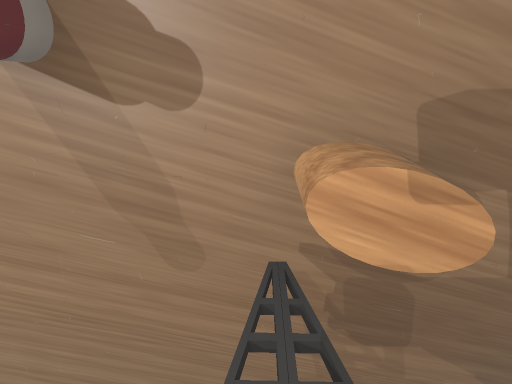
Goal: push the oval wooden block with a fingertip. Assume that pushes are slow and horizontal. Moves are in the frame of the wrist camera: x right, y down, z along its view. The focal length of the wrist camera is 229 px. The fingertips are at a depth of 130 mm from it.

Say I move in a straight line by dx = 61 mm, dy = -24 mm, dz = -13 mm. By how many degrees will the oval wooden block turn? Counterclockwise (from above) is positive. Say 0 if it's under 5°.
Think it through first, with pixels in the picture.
The push goes from (277, 266) to (399, 227).
In the picture, it goes mostly right.
The center of mass is at (381, 204). Projected to the push's height, it's at (392, 215).
The push's line passes below the center of mass.
Pushing right, below the center of mass, turns it counterclockwise.
Answer: 26

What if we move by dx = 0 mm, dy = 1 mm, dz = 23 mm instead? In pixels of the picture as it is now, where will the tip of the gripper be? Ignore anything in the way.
(274, 256)

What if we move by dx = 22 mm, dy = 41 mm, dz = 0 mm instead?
(316, 339)

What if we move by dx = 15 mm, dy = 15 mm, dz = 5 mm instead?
(302, 289)
